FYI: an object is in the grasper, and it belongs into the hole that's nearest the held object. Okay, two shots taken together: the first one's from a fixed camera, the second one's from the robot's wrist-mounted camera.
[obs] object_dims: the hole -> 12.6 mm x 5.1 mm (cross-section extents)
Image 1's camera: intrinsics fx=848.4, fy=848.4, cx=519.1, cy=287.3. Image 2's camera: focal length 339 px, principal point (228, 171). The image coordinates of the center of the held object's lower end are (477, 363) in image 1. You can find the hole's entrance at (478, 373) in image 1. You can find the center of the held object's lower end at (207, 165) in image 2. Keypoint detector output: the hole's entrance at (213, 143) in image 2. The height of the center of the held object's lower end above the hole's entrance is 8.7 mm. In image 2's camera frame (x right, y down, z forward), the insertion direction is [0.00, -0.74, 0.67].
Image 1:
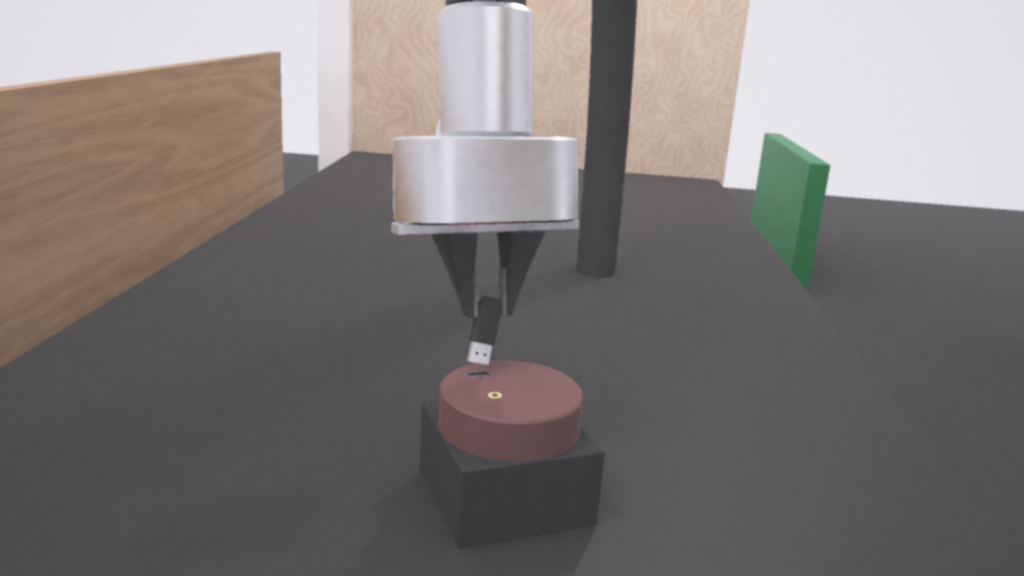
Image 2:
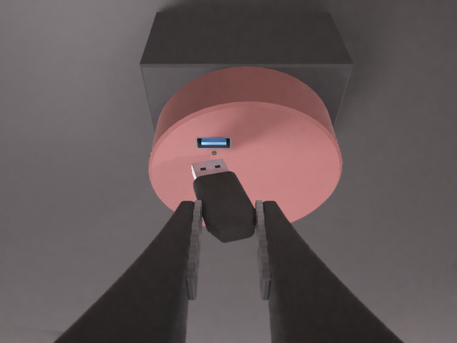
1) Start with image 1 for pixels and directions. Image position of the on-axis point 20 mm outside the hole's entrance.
(480, 342)

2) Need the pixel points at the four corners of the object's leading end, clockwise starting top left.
(467, 360), (485, 364), (488, 365), (469, 361)

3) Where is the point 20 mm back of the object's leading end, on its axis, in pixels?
(484, 329)

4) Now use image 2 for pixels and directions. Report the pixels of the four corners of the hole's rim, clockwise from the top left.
(196, 138), (230, 138), (230, 147), (197, 147)

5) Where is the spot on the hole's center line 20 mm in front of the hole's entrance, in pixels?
(212, 182)

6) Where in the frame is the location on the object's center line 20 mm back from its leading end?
(220, 194)

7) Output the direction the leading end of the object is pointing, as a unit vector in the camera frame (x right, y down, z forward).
[-0.26, -0.49, 0.83]

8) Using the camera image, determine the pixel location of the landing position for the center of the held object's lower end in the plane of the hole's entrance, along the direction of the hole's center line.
(208, 149)

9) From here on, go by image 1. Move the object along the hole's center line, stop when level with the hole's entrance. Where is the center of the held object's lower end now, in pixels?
(476, 376)

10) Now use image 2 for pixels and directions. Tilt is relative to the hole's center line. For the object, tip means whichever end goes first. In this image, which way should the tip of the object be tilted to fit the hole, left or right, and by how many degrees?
Right, 14 degrees

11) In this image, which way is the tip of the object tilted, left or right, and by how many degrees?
Left, 14 degrees

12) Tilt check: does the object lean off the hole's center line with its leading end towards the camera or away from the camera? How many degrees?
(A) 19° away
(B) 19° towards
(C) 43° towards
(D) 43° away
A

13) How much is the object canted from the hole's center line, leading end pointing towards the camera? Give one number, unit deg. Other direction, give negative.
-19

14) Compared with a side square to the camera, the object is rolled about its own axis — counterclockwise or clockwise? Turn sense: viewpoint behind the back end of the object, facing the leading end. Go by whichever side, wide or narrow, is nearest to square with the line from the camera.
clockwise

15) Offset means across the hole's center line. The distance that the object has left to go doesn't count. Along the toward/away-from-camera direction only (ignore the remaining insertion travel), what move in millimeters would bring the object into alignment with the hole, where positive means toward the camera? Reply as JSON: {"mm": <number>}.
{"mm": 3.5}

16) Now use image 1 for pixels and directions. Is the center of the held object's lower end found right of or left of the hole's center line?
left
